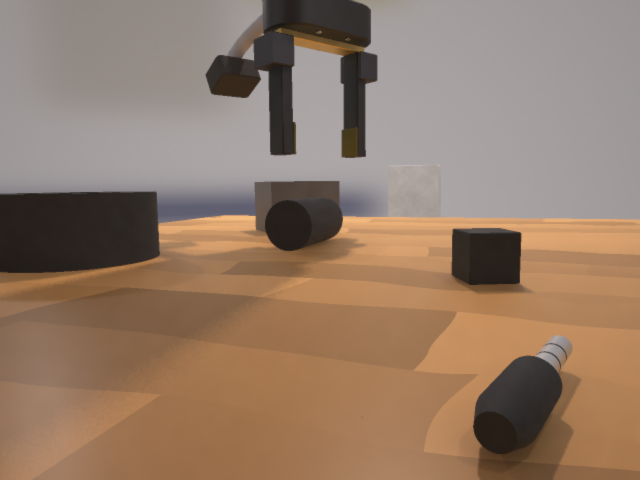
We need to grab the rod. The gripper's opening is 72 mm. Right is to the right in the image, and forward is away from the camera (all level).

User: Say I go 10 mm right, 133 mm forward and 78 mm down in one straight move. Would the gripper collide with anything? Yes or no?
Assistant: Yes
